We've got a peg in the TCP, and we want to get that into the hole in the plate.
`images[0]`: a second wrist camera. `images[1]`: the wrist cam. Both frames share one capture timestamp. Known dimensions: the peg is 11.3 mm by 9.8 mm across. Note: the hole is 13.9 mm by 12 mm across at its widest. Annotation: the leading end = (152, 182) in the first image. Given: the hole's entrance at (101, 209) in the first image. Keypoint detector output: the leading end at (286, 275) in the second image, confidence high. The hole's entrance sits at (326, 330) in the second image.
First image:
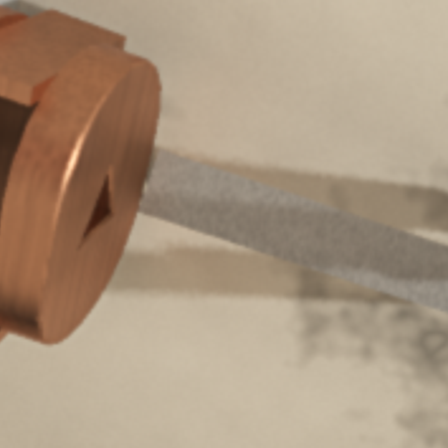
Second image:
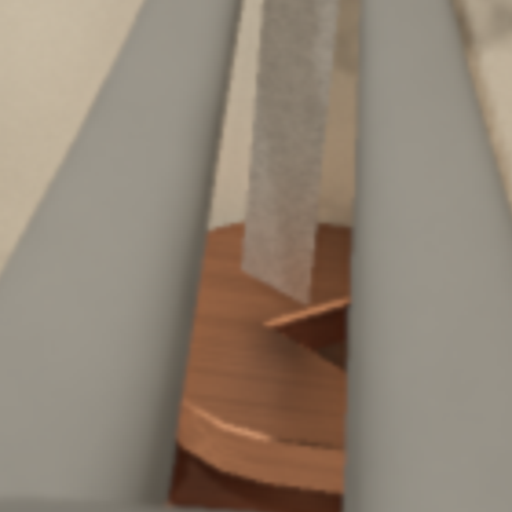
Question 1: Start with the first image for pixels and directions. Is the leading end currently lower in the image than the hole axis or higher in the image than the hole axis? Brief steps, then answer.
Leading end at (152, 182), hole at (101, 209)
Gap along the axis ≈ 6.3 mm
Pushed straight in, it lands at (116, 169)
Its miss has a component of 41.9 px toward the top of the picture
Scale that way ≈ 5.86 px/mm
Offset = 41.9 / 5.86 = 7.2 mm
=> Higher
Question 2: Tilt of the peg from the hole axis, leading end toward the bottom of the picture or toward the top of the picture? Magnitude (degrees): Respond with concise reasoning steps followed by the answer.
Leading end at (152, 182)
50 mm back along its center line: (426, 273)
If it were straight, that would be at (425, 280)
The difference has a component of 7.0 px toward the top of the picture
At about 5.63 px/mm, that's 7.0 / 5.63 = 1.2 mm
Its back end leans asin(1.2 / 50) = 1° that way, so its leading end points toward the bottom of the picture
=> Down, 1 deg
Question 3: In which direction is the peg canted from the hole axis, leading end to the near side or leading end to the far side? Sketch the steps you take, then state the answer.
If it were straight, the peg would be seen about 76° from end-on
It's seen about 79° from end-on
Its back end leans 79 - 76 = 3° to the far side, so its leading end points to the near side
=> Near side
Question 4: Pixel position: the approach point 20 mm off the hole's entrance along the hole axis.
(214, 248)
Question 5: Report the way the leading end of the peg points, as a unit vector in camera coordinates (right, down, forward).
[-0.94, -0.32, -0.13]
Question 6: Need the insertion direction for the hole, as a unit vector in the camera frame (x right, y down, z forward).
[-0.94, -0.34, -0.09]
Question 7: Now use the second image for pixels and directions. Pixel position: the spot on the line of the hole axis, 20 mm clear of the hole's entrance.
(339, 221)
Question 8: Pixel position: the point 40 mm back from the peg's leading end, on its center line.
(309, 32)
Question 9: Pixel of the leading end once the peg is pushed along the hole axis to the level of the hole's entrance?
(283, 308)
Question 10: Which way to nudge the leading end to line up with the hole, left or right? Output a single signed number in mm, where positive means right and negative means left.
6.5
